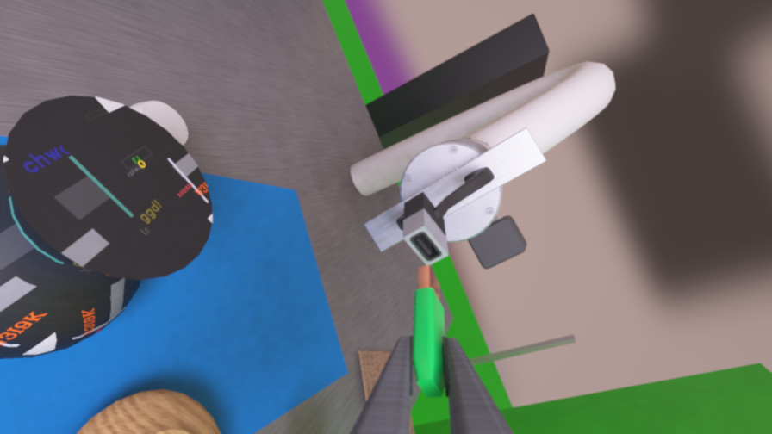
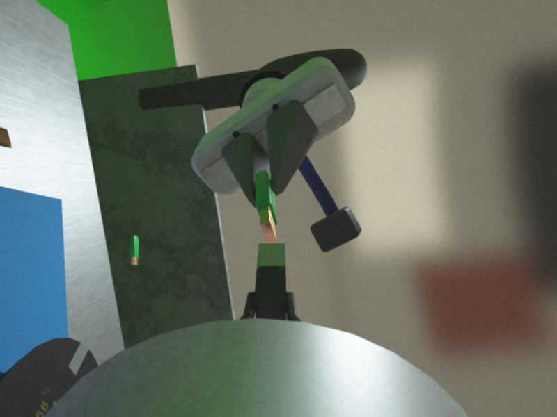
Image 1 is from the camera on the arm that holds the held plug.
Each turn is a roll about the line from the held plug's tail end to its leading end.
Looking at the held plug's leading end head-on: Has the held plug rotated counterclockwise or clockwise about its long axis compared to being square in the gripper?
clockwise
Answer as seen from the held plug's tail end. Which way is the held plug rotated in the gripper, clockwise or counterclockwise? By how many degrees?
counterclockwise, 21°
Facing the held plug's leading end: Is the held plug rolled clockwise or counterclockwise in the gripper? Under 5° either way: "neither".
clockwise
